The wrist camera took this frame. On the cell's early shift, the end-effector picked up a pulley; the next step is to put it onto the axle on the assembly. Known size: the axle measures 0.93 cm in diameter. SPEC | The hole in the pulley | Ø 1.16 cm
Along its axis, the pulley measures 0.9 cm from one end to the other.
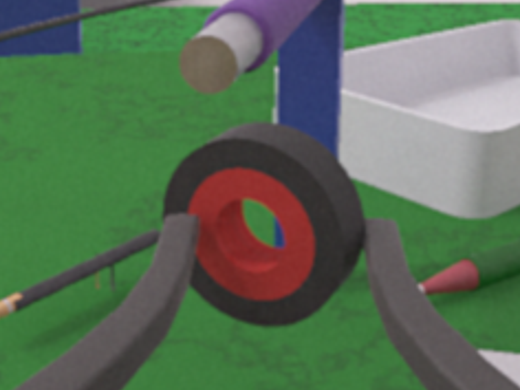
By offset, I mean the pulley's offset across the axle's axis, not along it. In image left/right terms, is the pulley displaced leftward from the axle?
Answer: No
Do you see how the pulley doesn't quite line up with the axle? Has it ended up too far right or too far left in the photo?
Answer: It's ended up too far right.
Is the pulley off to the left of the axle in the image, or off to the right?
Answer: It's off to the right.
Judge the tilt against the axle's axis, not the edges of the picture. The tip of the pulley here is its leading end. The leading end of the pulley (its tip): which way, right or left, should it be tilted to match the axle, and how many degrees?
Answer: Left, 14°
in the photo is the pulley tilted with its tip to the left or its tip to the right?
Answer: right
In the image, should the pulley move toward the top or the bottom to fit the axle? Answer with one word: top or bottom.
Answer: top
